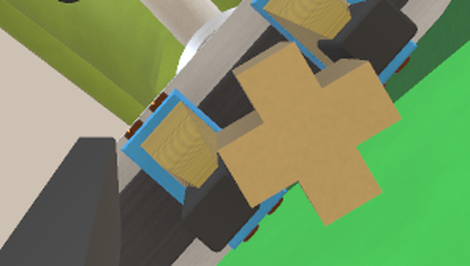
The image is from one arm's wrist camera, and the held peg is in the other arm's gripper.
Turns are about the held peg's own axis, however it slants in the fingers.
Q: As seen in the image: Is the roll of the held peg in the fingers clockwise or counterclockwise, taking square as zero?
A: Clockwise
